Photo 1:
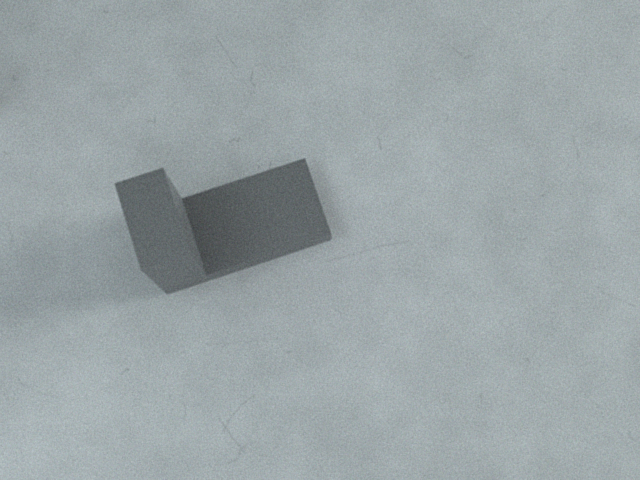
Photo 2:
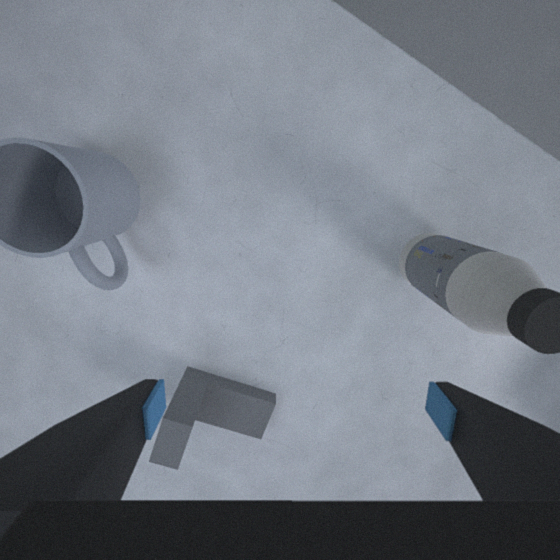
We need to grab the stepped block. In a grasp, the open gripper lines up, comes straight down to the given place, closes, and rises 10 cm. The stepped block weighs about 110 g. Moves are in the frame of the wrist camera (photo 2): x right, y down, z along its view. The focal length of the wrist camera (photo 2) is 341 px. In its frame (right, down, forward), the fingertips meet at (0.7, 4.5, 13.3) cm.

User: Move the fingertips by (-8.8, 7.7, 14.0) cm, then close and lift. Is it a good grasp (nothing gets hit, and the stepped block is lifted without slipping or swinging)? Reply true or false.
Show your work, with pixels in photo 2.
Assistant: Open fingertips: (114, 431) and (242, 432)
Their height above the table: 6.0 cm
Way in: clear.
The fingers overlap it by 1.4 cm from their tips.
Width at the pads: 2.8 cm
Once gripped, the pads press on it about 5° from head-on.
Weight: about 110 g
Center of mass: (205, 410), 1.7 cm horizontally from the middle of where it's gripped
The pads can hold that.
Answer: true

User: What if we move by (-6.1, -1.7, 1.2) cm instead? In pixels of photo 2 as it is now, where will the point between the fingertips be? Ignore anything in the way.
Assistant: (152, 343)

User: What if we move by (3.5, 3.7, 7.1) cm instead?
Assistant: (349, 415)

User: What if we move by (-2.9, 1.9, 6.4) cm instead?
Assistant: (241, 389)

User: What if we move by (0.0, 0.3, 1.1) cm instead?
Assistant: (294, 393)

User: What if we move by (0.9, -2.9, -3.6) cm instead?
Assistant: (335, 333)

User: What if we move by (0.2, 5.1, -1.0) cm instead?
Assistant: (304, 544)

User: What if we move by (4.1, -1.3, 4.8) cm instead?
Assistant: (369, 339)

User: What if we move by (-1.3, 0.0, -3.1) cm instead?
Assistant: (260, 428)
